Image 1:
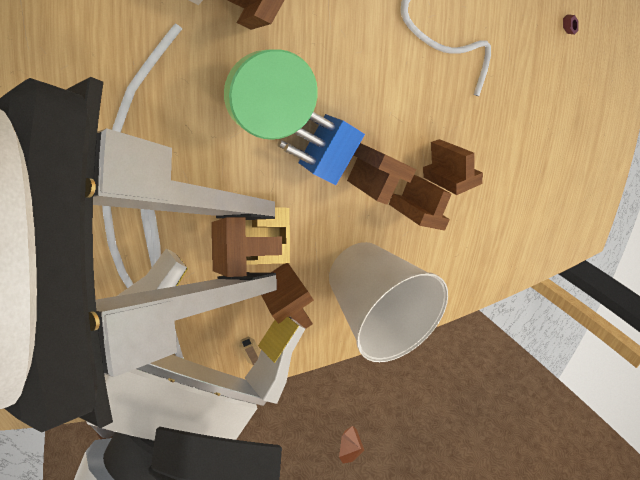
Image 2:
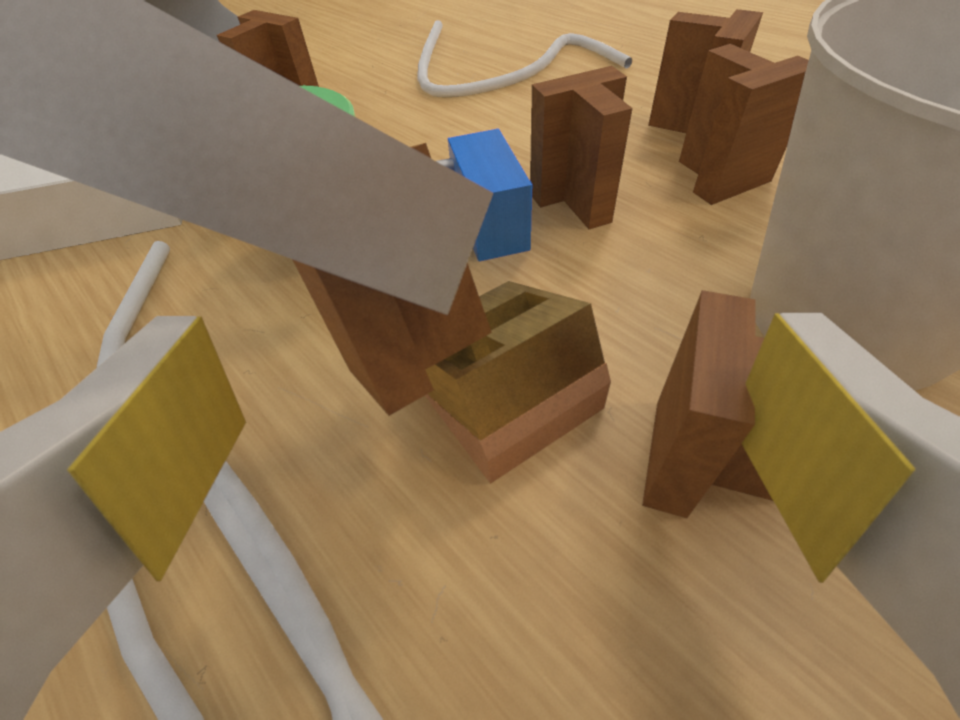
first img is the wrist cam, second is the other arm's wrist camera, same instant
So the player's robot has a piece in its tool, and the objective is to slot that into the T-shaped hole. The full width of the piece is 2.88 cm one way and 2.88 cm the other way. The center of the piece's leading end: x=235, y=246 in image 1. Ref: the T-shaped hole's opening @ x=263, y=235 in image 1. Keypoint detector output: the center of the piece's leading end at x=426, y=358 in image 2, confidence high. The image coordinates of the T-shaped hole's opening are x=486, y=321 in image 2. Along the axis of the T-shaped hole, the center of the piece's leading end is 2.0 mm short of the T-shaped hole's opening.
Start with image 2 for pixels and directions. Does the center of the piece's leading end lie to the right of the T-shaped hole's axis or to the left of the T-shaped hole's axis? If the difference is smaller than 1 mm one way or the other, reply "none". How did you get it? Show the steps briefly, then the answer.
Leading end at x=426, y=358, T-shaped hole at x=486, y=321
Gap along the axis ≈ 2.0 mm
Pushed straight in, it lands at x=429, y=366
Its miss has a component of 68.8 px to the left
Scale that way ≈ 4.37 px/mm
Offset = 68.8 / 4.37 = 15.7 mm
So: left
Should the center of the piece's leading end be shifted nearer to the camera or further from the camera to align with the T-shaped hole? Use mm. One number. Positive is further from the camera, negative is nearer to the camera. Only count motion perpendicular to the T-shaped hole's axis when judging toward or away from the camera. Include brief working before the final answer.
Image 2: leading end at x=426, y=358, T-shaped hole at x=486, y=321
Image 1: leading end at x=235, y=246, T-shaped hole at x=263, y=235
Let g be the gap along the axis, d the offset away from image 2's camera, and s the offset to the right in image 2
s ≈ -15.7 mm
In image 2 it looks -3.1 mm out along the axis: 0.92 g + 0.38 d + 0.03 s = -3.1
In image 1 it looks 5.2 mm across the axis (down is positive): -0.93 d + 0.37 s = 5.2
Solving: g = 2.0 mm, d = -11.8 mm
So: 11.8
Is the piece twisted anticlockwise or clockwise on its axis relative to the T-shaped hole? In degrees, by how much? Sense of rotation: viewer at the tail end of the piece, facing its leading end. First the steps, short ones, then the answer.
Across its leading end, its midline runs from x=366, y=390 to x=481, y=328
Matched to the T-shaped hole, that would run from x=366, y=390 to x=481, y=328
So it's rolled about 0°
So: 0°
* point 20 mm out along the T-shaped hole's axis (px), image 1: x=274, y=234
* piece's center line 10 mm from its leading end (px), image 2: x=409, y=317
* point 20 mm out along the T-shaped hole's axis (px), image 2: x=459, y=243
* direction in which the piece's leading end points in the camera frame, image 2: [0.31, 0.84, 0.44]
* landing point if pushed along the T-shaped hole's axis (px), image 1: x=234, y=246
